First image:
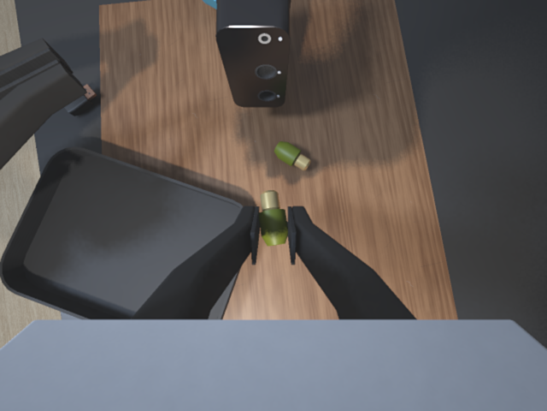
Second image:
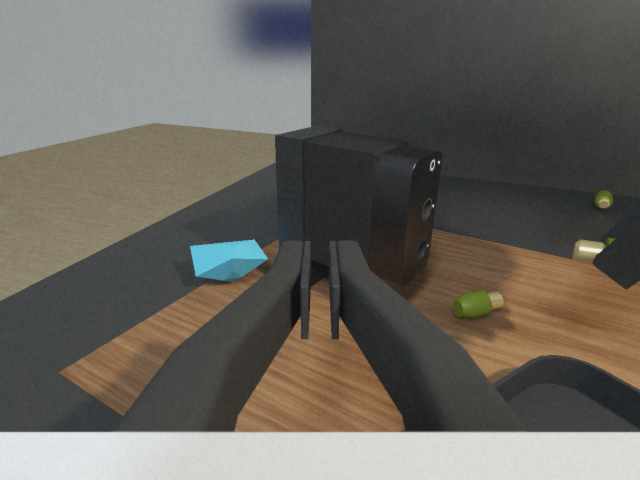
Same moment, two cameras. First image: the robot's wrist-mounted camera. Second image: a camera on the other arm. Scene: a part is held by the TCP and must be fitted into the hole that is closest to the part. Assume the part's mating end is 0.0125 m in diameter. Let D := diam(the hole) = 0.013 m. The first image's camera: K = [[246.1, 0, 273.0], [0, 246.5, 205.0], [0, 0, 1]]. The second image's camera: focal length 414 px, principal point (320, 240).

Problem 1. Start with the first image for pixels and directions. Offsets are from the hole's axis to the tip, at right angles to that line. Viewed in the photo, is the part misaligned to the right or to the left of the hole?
Right
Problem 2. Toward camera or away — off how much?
3.4 mm away from the camera.
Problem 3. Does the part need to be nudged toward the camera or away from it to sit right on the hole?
Toward it
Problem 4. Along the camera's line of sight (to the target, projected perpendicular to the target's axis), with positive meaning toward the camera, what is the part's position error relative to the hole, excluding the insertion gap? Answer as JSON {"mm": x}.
{"mm": -3.4}
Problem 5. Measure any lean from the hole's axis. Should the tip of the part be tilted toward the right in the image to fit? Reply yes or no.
yes
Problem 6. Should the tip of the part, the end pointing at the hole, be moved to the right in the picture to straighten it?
Yes
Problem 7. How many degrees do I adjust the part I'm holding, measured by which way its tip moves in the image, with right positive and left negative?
8°
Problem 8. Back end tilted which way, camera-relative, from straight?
Toward the camera.
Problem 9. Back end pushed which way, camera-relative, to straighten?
Away from the camera.
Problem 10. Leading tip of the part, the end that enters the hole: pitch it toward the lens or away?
Toward the lens
